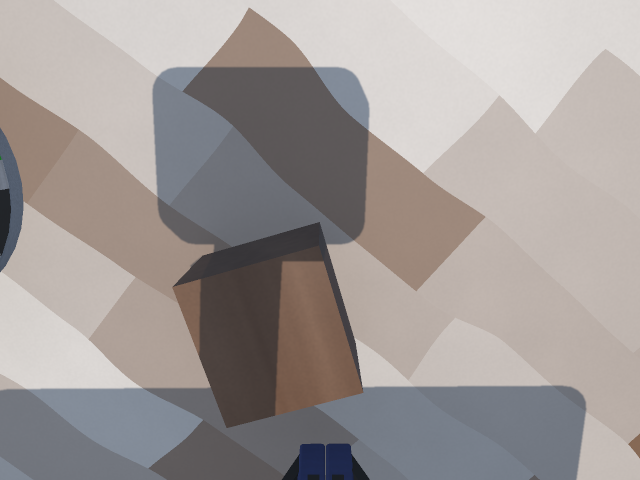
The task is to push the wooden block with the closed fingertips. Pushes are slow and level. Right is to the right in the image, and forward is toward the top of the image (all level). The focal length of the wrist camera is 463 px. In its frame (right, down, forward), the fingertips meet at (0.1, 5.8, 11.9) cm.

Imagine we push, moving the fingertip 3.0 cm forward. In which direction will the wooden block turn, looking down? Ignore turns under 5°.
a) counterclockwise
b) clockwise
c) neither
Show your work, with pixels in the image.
The push goes from (325, 465) to (327, 360).
In the image, it goes mostly up.
The center of mass is at (276, 318).
The push's line passes right of the center of mass.
Pushing up, right of the center of mass, turns it counterclockwise.
Answer: a
